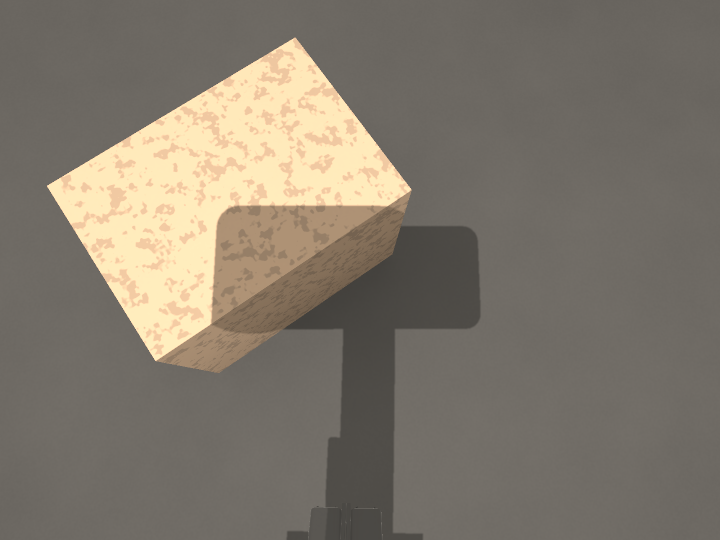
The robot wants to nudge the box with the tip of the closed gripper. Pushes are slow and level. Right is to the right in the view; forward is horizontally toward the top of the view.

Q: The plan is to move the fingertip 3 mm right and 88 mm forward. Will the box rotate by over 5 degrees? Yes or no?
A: Yes

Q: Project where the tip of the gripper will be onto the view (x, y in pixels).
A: (359, 142)

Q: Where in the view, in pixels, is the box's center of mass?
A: (252, 226)

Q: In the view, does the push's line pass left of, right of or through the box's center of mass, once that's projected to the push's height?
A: Right of it

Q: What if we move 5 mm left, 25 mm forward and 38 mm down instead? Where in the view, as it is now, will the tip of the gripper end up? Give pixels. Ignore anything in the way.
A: (330, 408)

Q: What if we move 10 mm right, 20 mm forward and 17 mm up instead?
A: (399, 440)
